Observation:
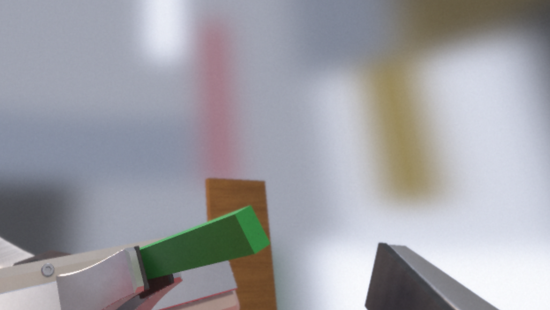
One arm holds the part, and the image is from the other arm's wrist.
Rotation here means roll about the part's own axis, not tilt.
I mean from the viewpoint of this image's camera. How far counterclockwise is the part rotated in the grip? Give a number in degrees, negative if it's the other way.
15

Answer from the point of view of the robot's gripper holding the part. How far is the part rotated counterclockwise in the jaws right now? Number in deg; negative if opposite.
-15
